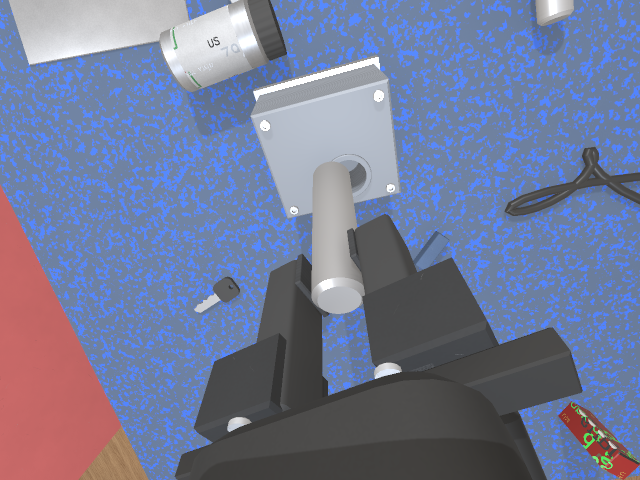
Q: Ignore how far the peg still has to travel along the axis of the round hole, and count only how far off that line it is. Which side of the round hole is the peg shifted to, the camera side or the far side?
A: The camera side, 3.7 mm.

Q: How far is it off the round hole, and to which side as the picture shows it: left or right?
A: 8.3 mm to the left

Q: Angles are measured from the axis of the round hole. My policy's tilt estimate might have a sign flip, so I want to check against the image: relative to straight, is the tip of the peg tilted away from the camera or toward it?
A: The tip is tilted toward the camera.

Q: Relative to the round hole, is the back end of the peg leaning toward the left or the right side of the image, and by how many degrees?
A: Toward the left side, 2.6 degrees

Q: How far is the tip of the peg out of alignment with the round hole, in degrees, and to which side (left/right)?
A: 2.6 degrees, right
